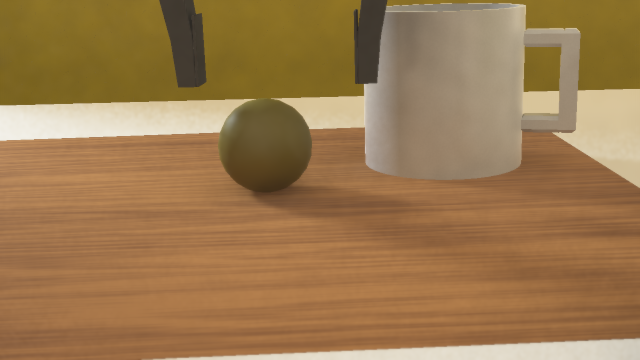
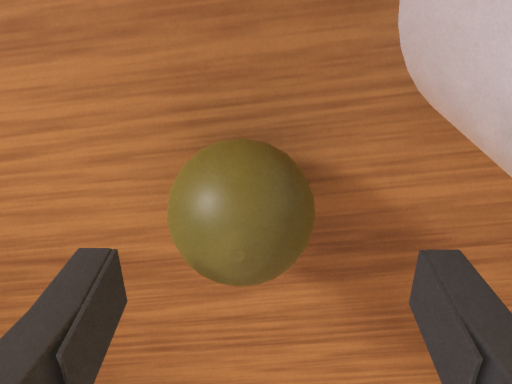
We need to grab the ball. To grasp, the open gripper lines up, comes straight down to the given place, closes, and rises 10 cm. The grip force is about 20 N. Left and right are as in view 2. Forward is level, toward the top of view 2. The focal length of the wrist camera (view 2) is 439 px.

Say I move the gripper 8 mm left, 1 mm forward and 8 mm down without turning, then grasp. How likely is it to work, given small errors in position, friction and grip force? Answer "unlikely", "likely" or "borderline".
unlikely

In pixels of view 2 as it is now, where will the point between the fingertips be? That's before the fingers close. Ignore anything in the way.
(236, 253)

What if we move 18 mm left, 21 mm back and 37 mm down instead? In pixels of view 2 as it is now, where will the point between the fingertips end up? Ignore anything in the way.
(214, 255)

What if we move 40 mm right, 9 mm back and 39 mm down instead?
(382, 226)
